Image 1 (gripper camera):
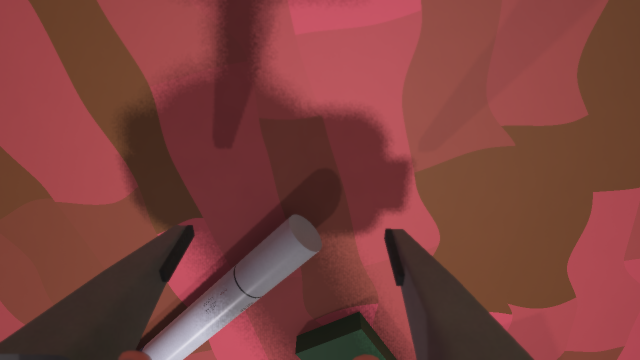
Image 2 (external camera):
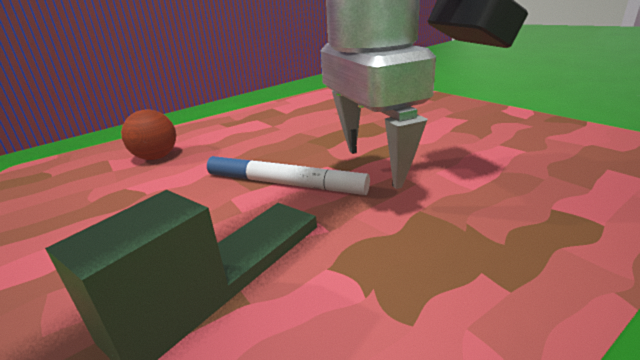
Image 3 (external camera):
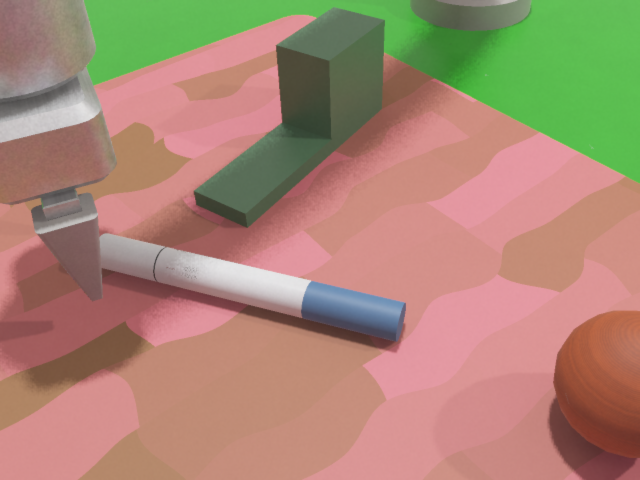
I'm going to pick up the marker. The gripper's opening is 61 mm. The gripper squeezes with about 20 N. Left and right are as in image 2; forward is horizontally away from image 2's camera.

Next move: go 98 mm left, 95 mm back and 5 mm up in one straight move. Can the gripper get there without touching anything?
Yes.
